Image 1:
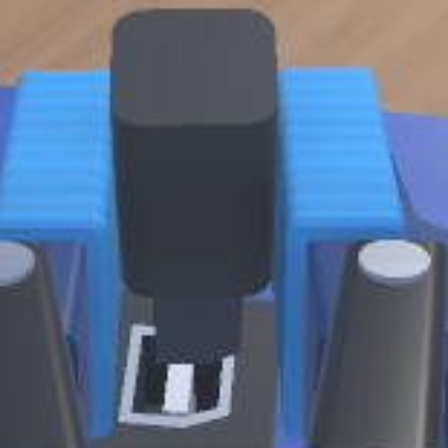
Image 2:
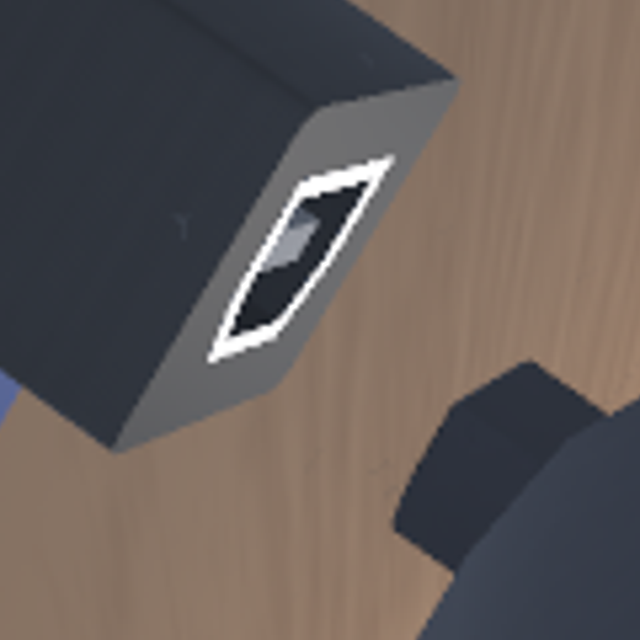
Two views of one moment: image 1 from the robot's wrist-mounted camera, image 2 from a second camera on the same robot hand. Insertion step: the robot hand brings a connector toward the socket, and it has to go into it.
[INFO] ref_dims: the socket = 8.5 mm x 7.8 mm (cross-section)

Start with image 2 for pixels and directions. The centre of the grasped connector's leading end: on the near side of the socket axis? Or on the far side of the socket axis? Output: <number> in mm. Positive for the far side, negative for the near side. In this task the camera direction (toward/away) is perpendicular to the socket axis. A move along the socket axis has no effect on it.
-0.9
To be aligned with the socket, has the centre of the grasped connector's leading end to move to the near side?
no
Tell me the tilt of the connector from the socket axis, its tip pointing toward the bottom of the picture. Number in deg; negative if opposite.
0.1
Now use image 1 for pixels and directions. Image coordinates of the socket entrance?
(178, 376)
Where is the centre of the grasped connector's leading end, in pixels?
(198, 326)
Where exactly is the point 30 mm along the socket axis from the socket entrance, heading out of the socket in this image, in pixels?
(174, 167)
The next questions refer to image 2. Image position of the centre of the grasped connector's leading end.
(452, 443)
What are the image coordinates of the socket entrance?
(294, 259)
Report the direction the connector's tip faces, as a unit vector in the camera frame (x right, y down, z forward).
[-0.81, -0.57, 0.14]
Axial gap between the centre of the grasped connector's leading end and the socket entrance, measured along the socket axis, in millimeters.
10.8 mm
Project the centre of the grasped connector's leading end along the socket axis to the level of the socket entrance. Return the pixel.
(256, 302)
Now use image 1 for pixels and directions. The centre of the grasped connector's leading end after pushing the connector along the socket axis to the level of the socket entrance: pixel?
(199, 394)
